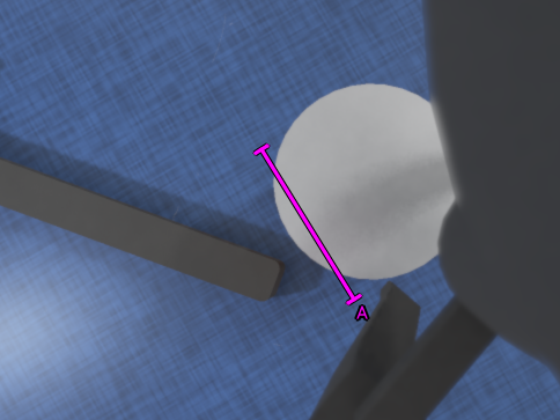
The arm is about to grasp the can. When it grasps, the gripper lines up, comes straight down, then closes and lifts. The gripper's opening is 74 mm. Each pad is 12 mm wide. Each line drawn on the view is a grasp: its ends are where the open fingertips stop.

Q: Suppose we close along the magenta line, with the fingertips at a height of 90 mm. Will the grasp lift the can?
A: No.
